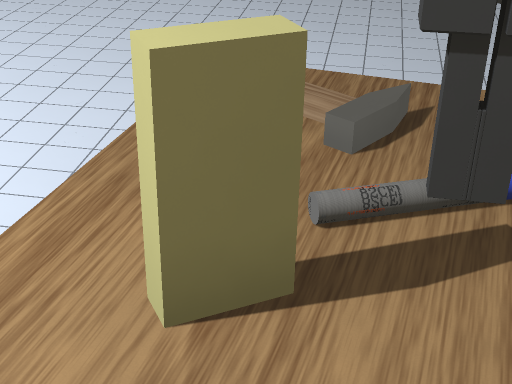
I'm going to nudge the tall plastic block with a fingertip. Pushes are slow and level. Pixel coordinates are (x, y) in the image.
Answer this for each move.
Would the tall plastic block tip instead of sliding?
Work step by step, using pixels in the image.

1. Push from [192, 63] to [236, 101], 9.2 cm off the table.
Center of mass: [220, 175]
The push is 9.2 cm up, and the edge of the base is 1.1 cm past the center of mass.
Tipping takes table friction over about 0.1, and most tables have more.
Answer: Yes
